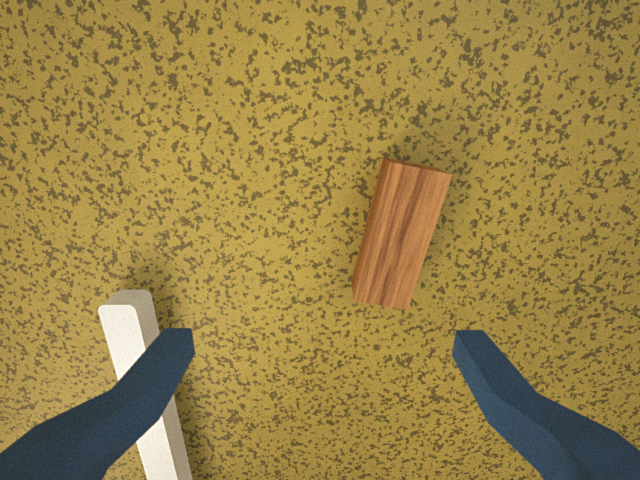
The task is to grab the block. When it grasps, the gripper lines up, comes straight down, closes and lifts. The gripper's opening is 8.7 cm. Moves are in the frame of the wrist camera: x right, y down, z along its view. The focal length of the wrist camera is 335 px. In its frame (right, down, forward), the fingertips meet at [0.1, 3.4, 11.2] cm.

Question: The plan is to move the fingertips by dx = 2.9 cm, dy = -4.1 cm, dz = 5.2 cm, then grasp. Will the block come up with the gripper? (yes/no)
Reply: yes

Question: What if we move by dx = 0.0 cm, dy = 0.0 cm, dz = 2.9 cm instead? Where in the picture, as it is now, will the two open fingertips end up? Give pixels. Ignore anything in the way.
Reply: [219, 320] and [425, 322]

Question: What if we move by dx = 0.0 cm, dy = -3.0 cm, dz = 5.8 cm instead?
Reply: [236, 247] and [407, 248]

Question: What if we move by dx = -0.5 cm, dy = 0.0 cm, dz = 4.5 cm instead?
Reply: [218, 312] and [404, 313]
